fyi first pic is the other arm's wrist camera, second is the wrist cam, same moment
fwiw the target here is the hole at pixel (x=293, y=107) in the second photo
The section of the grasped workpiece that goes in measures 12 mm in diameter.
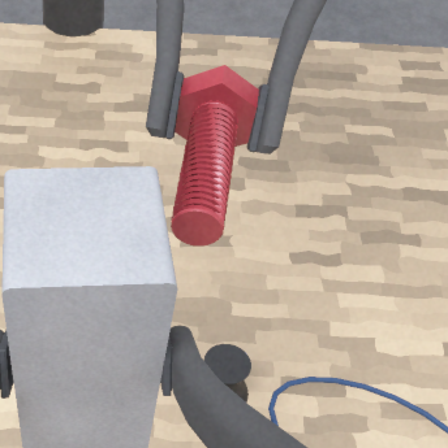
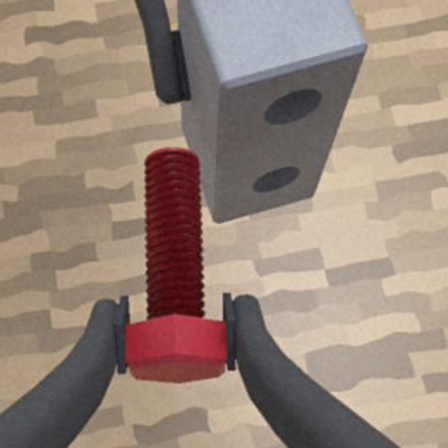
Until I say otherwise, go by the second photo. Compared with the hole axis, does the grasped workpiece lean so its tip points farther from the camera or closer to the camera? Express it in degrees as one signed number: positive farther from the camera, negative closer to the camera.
5
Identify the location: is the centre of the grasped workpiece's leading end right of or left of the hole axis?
Left
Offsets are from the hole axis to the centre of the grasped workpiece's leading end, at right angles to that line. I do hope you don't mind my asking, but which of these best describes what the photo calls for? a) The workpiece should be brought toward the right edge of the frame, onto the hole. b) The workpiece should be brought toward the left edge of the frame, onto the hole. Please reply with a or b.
a
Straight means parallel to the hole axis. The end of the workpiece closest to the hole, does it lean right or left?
It leans right.
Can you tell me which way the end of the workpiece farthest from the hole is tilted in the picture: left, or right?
Left
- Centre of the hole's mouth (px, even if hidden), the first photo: (75, 220)
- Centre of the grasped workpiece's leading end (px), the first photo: (196, 229)
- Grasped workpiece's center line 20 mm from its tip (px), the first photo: (206, 167)
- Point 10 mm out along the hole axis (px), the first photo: (73, 187)
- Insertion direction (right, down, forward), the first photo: [0.07, 0.82, -0.57]
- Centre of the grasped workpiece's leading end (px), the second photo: (172, 160)
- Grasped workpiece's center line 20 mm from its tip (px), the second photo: (174, 248)
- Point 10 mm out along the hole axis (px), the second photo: (309, 149)
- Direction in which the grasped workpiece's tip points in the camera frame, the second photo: [-0.03, -0.95, 0.31]
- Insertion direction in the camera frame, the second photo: [-0.28, -0.92, 0.27]
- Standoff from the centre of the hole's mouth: 2 mm
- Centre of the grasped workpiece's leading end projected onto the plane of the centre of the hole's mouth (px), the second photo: (170, 153)
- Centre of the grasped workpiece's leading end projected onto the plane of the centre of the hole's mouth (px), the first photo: (197, 234)
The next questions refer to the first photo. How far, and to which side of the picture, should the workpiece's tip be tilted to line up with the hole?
15° to the right
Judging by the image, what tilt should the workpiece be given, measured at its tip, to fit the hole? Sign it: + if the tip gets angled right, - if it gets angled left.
15°
